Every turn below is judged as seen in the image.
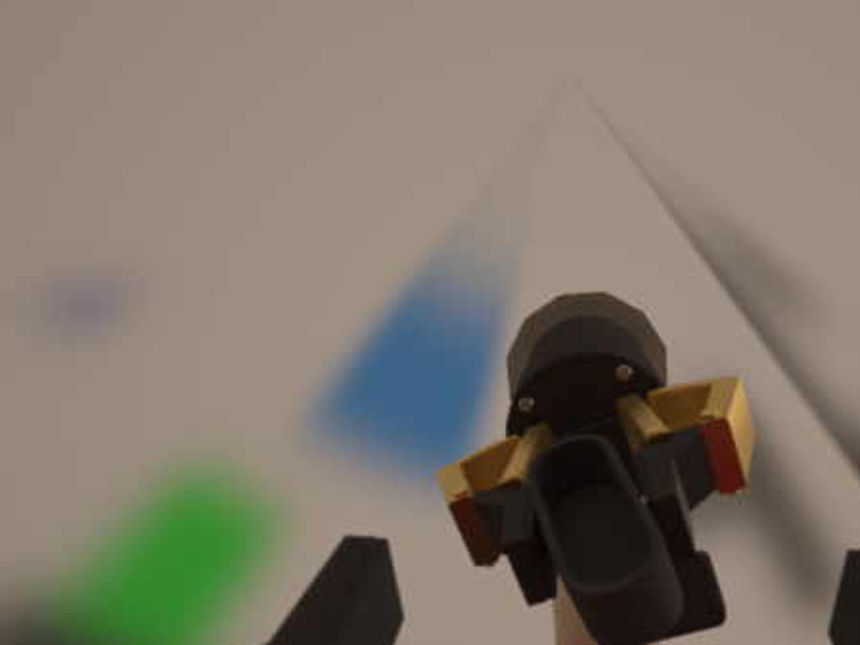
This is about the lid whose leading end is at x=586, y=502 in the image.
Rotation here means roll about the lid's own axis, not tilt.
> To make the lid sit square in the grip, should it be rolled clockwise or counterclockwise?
clockwise
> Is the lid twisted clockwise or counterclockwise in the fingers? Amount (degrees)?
10 degrees counterclockwise
